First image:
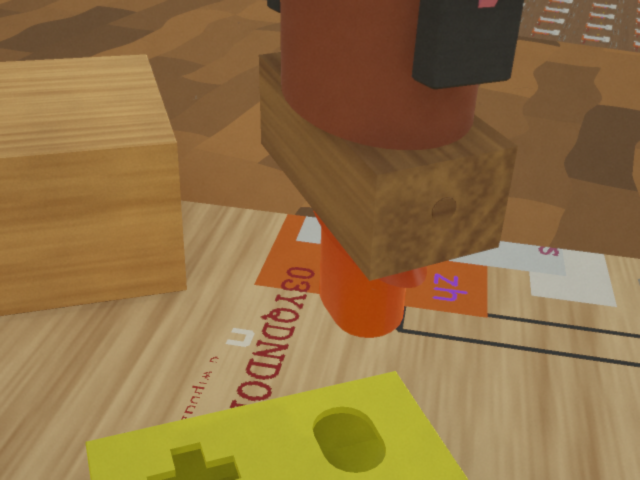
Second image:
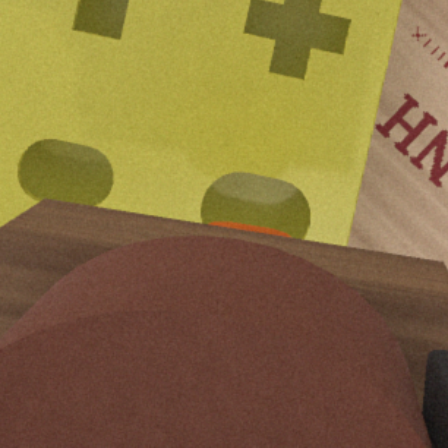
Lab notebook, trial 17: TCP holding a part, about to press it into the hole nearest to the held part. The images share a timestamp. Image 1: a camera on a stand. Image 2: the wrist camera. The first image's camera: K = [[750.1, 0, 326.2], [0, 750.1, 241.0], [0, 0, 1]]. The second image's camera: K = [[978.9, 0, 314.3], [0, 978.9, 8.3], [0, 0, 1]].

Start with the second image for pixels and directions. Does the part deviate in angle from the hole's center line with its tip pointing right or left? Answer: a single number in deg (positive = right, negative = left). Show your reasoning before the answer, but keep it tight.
Tip at (243, 271)
50 mm back along its center line: (217, 369)
If it were straight, that would be at (233, 387)
The difference has a component of 16.3 px left
At about 7.97 px/mm, that's 16.3 / 7.97 = 2.0 mm
Its rear end leans asin(2.0 / 50) = 2° that way, so its tip points right
Final answer: 2

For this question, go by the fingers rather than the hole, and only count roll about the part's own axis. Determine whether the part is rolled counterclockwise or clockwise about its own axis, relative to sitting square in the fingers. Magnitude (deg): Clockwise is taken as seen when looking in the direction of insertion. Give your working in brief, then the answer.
Across its tip, its midline runs from (180, 261) to (307, 281)
Square in the fingers, that would run from (179, 266) to (307, 276)
So it's rolled about 5° clockwise
Final answer: clockwise, 5°

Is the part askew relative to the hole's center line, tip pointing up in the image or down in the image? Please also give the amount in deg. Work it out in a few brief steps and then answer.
Tip at (243, 271)
50 mm back along its center line: (217, 369)
If it were straight, that would be at (233, 387)
The difference has a component of 18.1 px up in the image
At about 7.86 px/mm, that's 18.1 / 7.86 = 2.3 mm
Its rear end leans asin(2.3 / 50) = 3° that way, so its tip points down in the image
Final answer: down, 3°

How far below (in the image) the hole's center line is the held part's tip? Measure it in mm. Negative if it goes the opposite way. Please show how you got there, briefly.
Tip at (243, 271), hole at (255, 214)
Gap along the axis ≈ 46.4 mm
Pushed straight in, it lands at (248, 210)
Its miss has a component of 4.0 px up in the image
Scale that way ≈ 4.43 px/mm
Offset = 4.0 / 4.43 = 0.9 mm
Final answer: -0.9

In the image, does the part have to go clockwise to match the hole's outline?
Yes.

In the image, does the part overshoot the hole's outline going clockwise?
No.
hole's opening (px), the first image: (348, 438)
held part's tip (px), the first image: (360, 306)
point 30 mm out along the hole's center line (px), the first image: (355, 354)
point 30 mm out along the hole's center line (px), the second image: (254, 250)
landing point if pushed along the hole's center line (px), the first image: (349, 443)
